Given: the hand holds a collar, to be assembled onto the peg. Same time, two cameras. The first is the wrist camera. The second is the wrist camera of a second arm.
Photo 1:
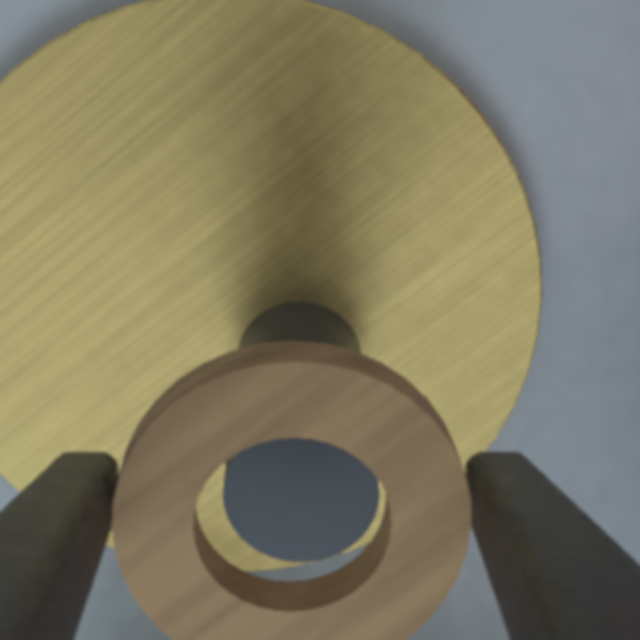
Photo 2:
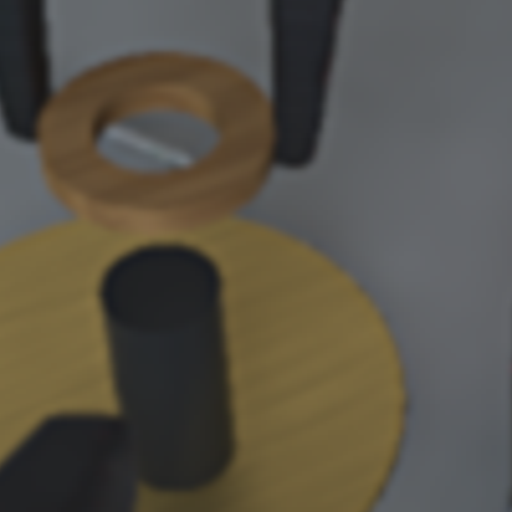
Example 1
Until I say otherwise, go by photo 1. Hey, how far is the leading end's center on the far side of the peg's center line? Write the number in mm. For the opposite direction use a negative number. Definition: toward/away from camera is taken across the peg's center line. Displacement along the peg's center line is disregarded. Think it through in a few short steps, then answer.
Photo 1: leading end at [290, 499], peg at [301, 495]
Photo 2: leading end at [159, 152], peg at [160, 286]
Let g be the gap along the axis, d the offset away from photo 1's camera, and s the offset to the right in photo 1
s ≈ -1.2 mm
In photo 1 it looks 0.4 mm out along the axis: 0.52 g + 0.85 d + 0.01 s = 0.4
In photo 2 it looks 21.0 mm out along the axis: 0.69 g - 0.69 d - 0.23 s = 21.0
Solving: g = 18.9 mm, d = -11.1 mm
Answer: -11.1
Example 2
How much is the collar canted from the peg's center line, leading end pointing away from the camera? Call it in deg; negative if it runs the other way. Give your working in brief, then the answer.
If it were straight, the collar would be seen about 31° from end-on
It's seen about 31° from end-on
Its rear end leans 31 - 31 = 0°
Answer: 0
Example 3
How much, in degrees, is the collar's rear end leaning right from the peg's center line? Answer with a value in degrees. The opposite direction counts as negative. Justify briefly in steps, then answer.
Leading end at [290, 499]
10 mm back along its center line: [294, 551]
If it were straight, that would be at [290, 552]
The difference has a component of 3.2 px right
At about 9.98 px/mm, that's 3.2 / 9.98 = 0.3 mm
Its rear end leans asin(0.3 / 10) = 2° that way, so its leading end points left
Answer: 2
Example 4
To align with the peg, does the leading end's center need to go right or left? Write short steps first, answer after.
Leading end at [290, 499], peg at [301, 495]
Gap along the axis ≈ 19.0 mm
Pushed straight on, it lands at [291, 416]
Its miss has a component of 9.6 px left
Scale that way ≈ 8.0 px/mm
Offset = 9.6 / 8.0 = 1.2 mm
Answer: right
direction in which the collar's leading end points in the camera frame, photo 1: [-0.03, -0.31, 0.95]
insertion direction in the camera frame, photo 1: [0.00, -0.32, 0.95]
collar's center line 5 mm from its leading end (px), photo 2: [157, 129]
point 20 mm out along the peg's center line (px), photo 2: [149, 197]
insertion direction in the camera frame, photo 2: [0.01, 0.77, 0.64]
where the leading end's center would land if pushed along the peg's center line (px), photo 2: [168, 237]
